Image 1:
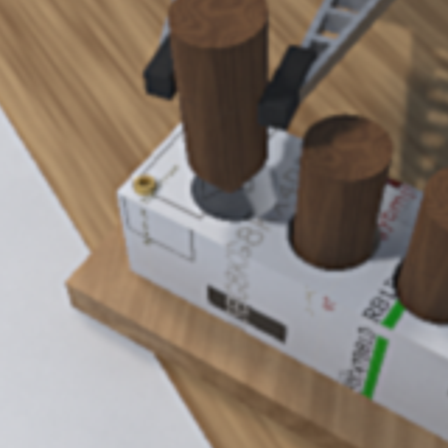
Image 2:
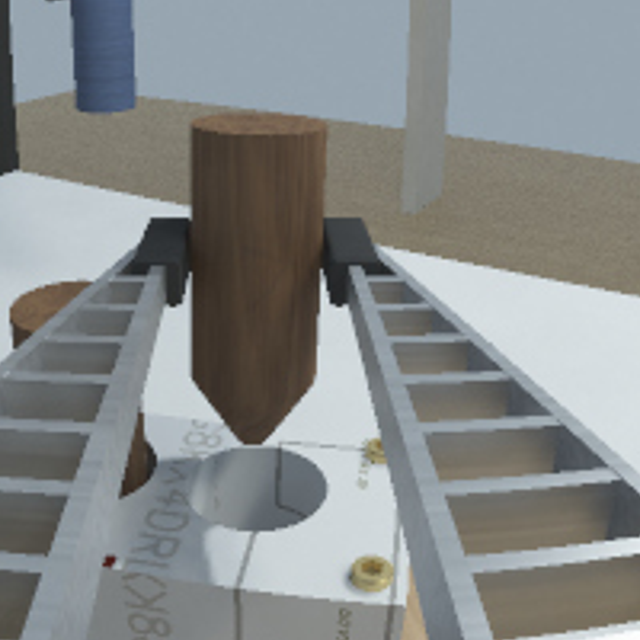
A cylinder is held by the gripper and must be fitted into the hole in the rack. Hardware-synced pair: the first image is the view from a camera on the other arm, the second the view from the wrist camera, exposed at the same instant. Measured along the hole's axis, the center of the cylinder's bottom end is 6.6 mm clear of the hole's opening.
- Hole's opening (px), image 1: (234, 187)
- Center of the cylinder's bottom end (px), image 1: (229, 185)
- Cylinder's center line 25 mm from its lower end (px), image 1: (224, 116)
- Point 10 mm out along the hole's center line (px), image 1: (234, 161)
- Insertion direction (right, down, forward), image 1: [0.05, 0.52, 0.85]
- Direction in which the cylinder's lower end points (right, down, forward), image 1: [0.09, 0.49, 0.87]
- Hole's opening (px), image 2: (256, 485)
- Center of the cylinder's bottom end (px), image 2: (252, 437)
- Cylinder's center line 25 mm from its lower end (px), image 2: (255, 305)
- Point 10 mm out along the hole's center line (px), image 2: (256, 438)
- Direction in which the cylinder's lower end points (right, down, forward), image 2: [-0.02, 0.97, 0.24]
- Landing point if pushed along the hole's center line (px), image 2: (252, 467)
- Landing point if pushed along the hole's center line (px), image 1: (230, 202)
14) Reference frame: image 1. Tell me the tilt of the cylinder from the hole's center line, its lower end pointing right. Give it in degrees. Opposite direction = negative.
2
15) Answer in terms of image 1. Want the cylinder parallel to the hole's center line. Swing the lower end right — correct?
No
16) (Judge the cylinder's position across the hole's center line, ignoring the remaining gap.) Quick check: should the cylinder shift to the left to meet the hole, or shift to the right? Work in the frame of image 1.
It should shift to the right.
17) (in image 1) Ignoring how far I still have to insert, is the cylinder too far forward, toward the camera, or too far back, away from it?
It's too far forward.
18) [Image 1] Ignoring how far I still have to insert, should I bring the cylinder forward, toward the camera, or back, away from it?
I should bring it back.
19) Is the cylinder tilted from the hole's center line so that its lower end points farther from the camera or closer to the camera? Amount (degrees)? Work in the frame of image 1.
2 degrees farther
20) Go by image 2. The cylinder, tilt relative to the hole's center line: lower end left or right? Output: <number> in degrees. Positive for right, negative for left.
-1
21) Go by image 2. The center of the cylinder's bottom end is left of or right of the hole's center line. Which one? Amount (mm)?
1 mm left
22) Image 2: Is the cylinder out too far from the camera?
Yes
